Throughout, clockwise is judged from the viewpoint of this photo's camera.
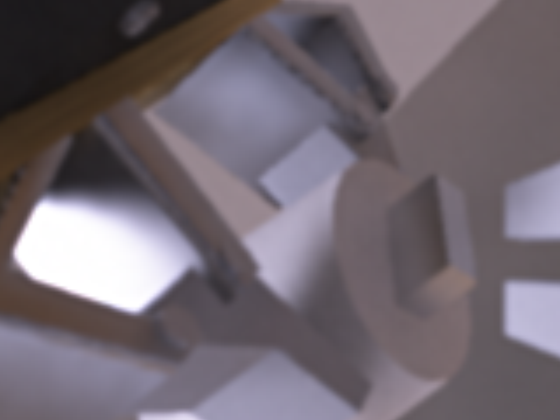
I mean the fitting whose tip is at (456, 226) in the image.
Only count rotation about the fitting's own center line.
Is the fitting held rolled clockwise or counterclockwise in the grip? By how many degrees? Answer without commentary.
28° counterclockwise

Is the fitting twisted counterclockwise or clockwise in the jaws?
Counterclockwise
